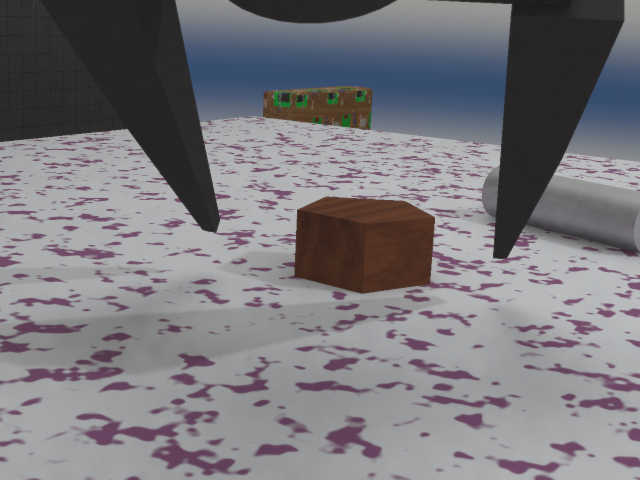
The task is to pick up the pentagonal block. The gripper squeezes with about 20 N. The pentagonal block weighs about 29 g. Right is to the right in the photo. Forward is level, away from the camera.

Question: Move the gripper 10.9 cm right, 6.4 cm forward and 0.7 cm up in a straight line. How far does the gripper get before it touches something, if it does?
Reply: About 4.0 cm
